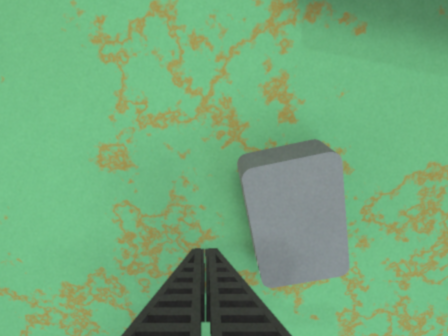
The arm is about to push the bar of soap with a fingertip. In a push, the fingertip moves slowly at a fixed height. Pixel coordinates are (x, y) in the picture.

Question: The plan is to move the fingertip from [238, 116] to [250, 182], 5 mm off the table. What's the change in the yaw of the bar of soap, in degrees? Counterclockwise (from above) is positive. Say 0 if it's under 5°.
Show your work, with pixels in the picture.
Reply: In the picture, it goes mostly down.
The center of mass is at [292, 215]. Projected to the push's height, it's at [289, 209].
The push's line passes left of the center of mass.
Pushing down, left of the center of mass, turns it counterclockwise.
Answer: 10
